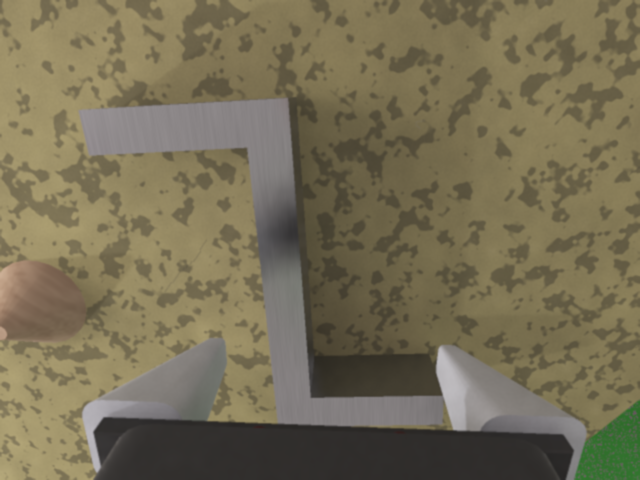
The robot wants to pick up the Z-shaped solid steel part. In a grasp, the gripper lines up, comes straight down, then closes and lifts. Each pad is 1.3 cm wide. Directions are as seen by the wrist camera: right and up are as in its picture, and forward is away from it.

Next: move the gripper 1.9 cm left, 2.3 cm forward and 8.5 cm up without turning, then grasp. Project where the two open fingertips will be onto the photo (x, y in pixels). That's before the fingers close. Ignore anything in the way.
[194, 133] and [376, 136]

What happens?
A finger hits the Z-shaped solid steel part on the way in.

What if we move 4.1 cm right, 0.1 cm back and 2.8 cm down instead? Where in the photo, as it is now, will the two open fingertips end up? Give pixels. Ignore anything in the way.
[338, 430] and [553, 439]

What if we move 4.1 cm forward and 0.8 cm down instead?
[246, 345] and [412, 350]
